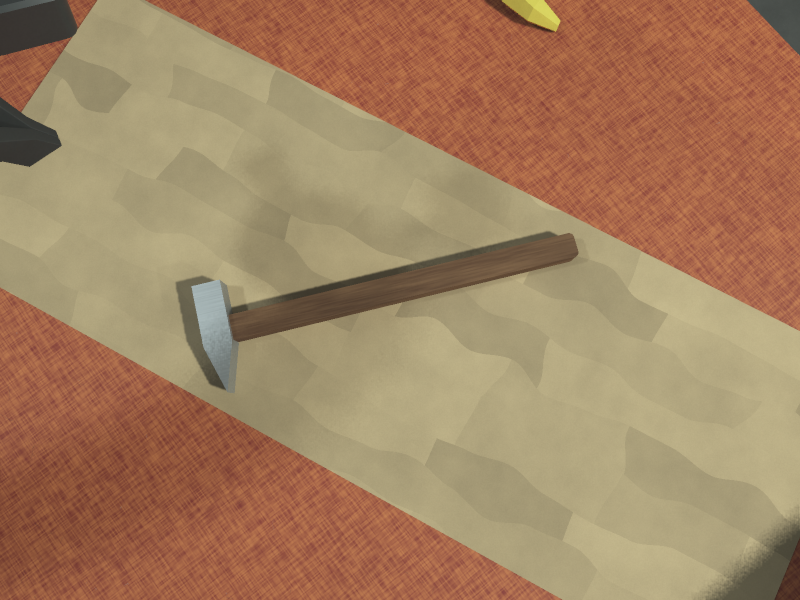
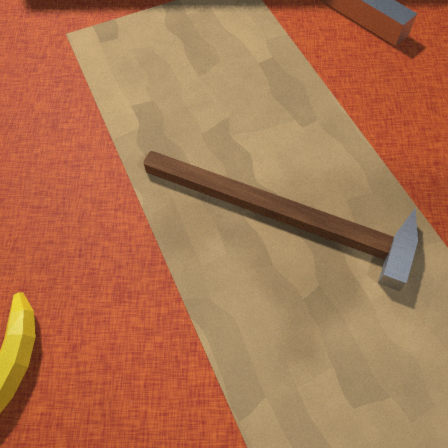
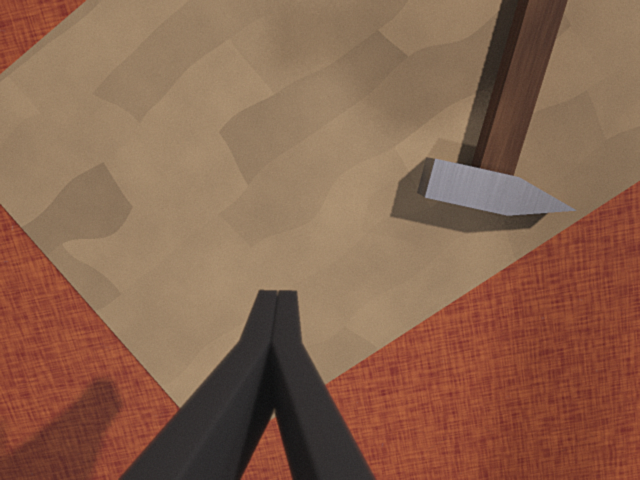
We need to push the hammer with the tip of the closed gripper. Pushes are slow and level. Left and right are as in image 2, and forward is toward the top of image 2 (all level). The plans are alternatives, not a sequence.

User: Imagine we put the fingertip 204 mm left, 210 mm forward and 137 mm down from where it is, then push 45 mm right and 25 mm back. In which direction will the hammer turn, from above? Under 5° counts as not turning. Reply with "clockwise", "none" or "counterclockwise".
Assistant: none

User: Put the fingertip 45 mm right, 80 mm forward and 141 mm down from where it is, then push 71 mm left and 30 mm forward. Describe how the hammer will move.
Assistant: It slides along with almost no turn.

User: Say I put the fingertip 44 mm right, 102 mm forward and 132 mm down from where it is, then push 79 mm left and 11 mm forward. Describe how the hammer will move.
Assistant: It slides along with almost no turn.
